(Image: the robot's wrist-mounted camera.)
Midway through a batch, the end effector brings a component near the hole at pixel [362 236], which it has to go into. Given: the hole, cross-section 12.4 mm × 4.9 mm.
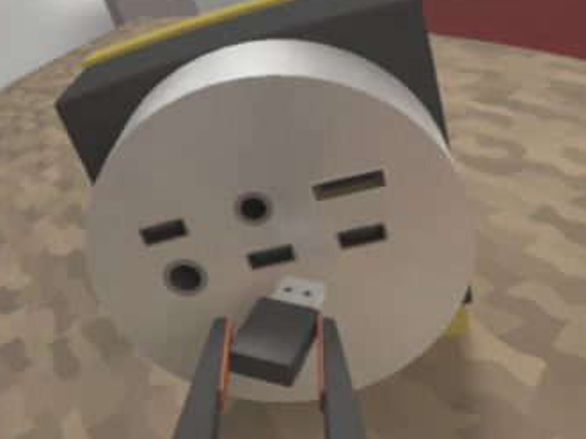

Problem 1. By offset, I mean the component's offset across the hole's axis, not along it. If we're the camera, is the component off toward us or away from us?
away from us
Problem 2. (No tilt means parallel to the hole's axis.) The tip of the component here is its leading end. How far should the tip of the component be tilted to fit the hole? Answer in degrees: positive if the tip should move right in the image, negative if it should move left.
-19°
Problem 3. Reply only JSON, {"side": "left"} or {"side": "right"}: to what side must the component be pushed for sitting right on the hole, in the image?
{"side": "right"}
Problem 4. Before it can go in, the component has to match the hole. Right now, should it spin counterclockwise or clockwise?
counterclockwise
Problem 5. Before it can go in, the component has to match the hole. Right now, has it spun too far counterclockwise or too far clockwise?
clockwise
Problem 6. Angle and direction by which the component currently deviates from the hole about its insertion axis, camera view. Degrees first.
16° clockwise
